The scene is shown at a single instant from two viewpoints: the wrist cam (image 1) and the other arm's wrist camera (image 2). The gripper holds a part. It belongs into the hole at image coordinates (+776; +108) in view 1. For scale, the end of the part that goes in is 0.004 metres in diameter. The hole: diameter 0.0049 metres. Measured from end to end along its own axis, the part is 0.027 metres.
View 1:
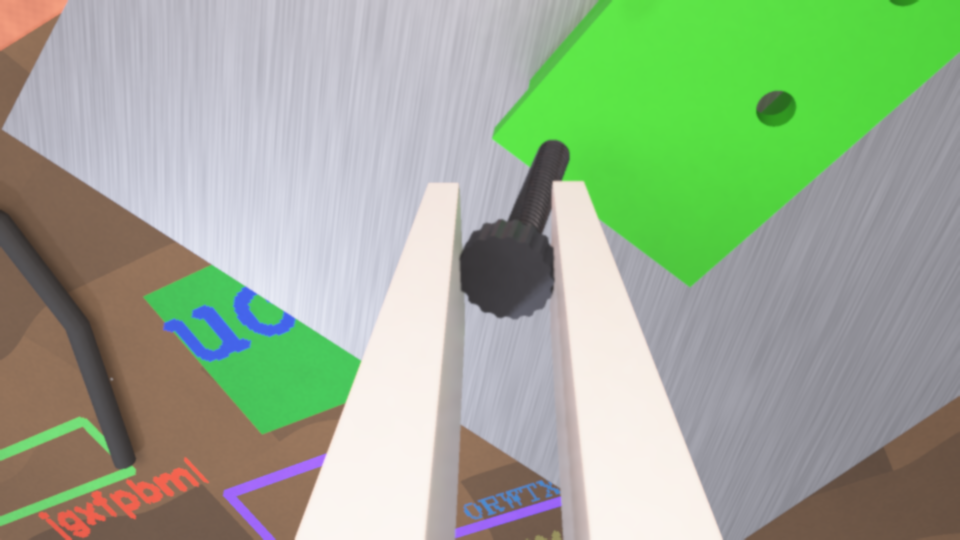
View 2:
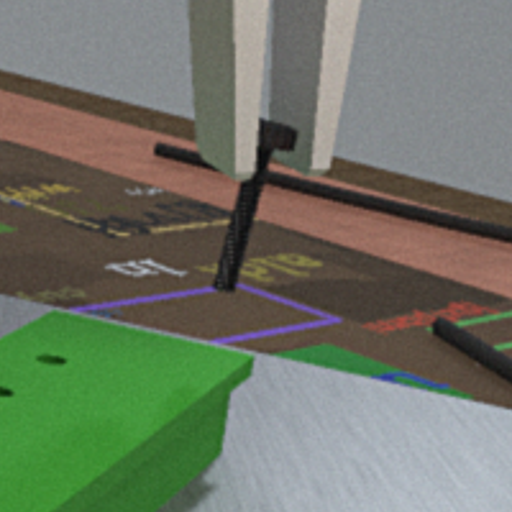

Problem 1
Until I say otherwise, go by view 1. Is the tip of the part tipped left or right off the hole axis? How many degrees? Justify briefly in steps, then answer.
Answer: Tip at [554, 153]
20 mm back along its center line: [518, 242]
If it were straight, that would be at [543, 243]
The difference has a component of 24.4 px left
At about 9.85 px/mm, that's 24.4 / 9.85 = 2.5 mm
Its back end leans asin(2.5 / 20) = 7° that way, so its tip points right
Answer: right, 7°
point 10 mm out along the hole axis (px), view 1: [787, 144]
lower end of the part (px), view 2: [223, 289]
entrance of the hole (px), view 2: [51, 359]
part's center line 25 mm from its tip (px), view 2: [265, 133]
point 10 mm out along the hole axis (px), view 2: [58, 297]
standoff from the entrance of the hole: 11.9 mm
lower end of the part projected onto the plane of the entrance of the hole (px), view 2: [212, 361]
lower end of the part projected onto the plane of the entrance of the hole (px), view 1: [559, 111]
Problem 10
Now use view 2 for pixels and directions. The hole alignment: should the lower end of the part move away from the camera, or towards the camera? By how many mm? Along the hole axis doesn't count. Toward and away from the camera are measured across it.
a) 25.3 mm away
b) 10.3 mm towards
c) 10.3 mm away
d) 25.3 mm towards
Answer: b
